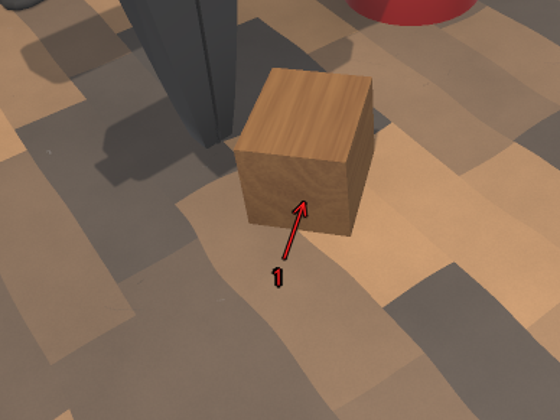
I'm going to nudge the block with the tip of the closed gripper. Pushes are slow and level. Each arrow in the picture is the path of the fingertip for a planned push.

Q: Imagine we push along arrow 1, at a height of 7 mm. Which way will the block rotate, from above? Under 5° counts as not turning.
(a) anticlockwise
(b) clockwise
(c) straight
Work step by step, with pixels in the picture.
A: The push goes from [284, 258] to [303, 203].
In the picture, it goes mostly up.
The center of mass is at [310, 150]. Projected to the push's height, it's at [313, 173].
The push's line passes through the center of mass.
Pushing up, through the center of mass, slides it with almost no turn.
Answer: c
